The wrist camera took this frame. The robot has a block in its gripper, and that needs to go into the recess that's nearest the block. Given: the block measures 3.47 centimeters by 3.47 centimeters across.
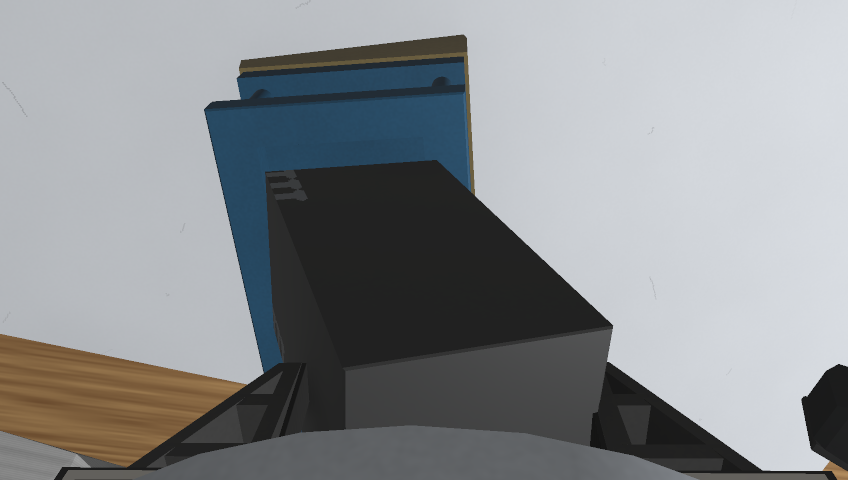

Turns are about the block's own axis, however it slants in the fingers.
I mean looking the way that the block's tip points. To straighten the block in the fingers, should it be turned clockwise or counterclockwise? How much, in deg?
4.5° counterclockwise
